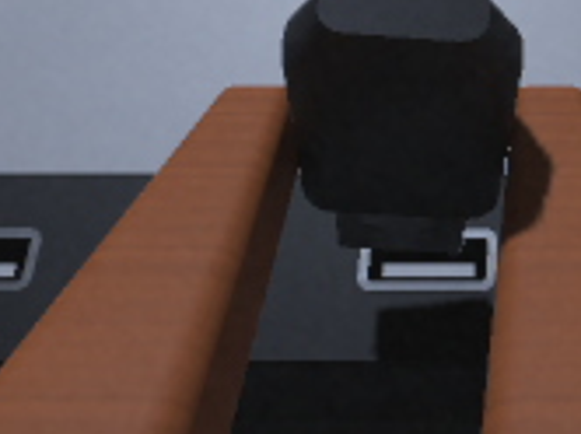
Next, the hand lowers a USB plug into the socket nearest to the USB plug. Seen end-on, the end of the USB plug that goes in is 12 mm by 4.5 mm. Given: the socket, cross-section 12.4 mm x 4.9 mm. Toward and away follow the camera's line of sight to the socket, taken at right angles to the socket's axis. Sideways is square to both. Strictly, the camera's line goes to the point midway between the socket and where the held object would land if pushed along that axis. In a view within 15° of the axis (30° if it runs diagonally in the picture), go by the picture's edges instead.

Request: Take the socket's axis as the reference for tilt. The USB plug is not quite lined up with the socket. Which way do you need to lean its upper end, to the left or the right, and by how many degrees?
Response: To the left, 8°

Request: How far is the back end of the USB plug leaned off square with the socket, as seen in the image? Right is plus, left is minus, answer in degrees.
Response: 8°

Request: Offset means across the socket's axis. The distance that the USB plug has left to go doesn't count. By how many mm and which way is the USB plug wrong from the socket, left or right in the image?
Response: 1.4 mm left

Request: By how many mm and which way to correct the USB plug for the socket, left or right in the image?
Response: 1.4 mm right

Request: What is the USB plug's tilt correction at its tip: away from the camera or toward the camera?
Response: The tip needs 4° toward the camera.
